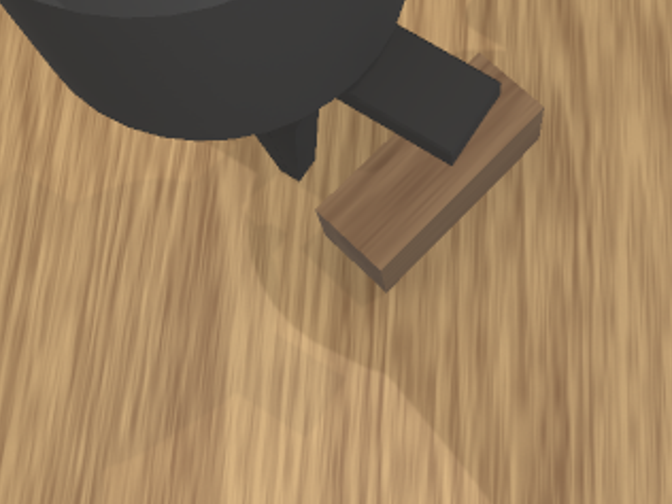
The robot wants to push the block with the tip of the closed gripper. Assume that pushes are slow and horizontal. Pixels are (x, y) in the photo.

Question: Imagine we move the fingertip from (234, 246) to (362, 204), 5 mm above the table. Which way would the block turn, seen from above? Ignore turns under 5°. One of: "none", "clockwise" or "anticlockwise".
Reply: anticlockwise
